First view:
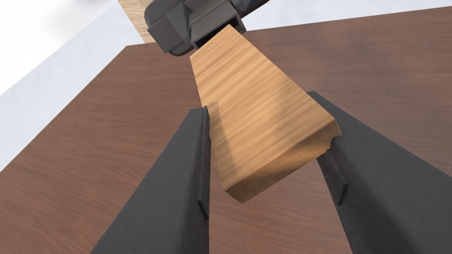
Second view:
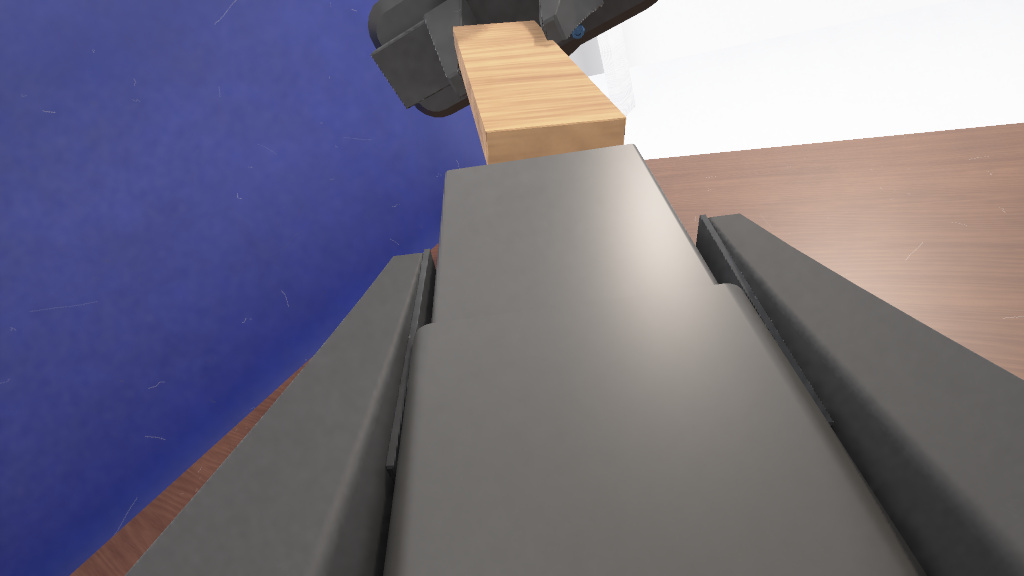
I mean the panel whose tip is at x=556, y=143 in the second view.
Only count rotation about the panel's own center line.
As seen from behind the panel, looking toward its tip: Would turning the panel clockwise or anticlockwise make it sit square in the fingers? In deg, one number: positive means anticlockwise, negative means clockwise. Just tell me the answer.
-26
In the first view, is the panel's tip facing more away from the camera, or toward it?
away
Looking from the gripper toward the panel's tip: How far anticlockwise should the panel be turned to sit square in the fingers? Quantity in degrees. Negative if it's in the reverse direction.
-26
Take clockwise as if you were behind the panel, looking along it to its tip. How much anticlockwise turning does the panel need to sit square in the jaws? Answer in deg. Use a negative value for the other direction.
-26
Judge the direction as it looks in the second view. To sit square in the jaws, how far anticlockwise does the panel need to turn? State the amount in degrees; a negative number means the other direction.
26
